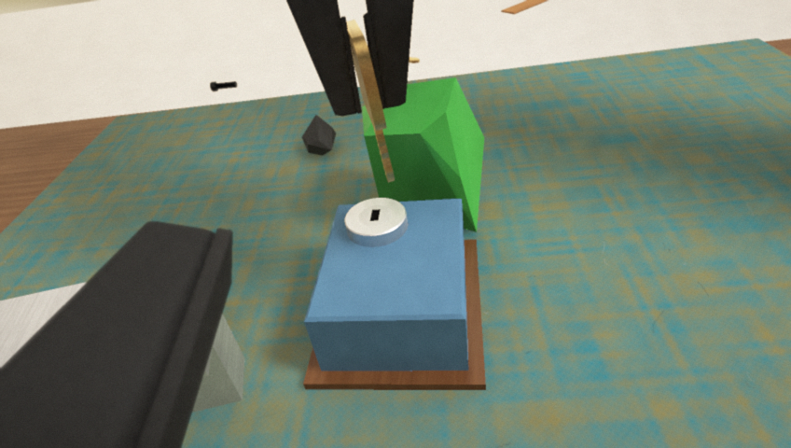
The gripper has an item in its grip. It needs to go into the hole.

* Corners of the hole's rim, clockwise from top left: (372, 209), (380, 209), (378, 220), (369, 221)

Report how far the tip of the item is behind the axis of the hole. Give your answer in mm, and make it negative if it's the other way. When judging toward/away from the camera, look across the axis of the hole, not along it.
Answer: -3

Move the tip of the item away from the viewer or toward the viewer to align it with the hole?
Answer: Away
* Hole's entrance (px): (375, 215)

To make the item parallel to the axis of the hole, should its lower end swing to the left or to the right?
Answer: Left

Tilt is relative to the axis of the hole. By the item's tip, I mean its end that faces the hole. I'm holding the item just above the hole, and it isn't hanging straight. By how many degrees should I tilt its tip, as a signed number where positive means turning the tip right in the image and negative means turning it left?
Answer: -4°

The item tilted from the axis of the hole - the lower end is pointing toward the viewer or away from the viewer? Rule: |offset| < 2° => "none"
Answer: none

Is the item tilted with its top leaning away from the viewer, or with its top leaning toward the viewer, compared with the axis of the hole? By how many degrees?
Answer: 1° away

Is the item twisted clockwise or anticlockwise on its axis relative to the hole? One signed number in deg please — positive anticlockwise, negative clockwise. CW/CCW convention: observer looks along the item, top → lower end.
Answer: +17

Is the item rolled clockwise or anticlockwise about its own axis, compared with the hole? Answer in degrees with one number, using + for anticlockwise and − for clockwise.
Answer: +17
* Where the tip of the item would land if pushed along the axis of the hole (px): (396, 217)
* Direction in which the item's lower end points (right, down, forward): [0.21, 0.78, 0.59]
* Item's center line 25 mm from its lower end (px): (374, 112)
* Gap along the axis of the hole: 16 mm
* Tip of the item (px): (390, 180)

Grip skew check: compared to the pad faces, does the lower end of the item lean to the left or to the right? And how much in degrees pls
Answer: 6° right
